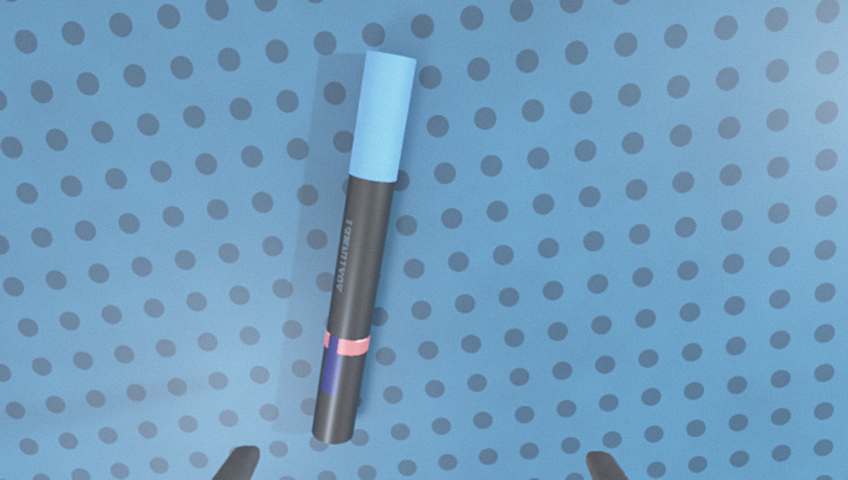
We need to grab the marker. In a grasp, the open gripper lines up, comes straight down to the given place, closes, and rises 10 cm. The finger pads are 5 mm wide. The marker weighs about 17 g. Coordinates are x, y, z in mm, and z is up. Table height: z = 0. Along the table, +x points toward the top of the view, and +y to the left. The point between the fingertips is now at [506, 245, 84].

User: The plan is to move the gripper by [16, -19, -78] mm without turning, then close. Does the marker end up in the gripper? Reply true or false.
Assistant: false

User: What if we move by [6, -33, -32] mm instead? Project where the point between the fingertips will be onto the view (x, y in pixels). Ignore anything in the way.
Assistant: [538, 370]

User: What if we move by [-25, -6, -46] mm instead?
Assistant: [442, 436]

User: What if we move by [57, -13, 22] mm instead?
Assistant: [491, 253]

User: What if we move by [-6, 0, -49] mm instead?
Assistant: [424, 380]

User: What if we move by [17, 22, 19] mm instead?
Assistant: [311, 440]

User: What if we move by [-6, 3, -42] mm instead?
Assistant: [413, 388]
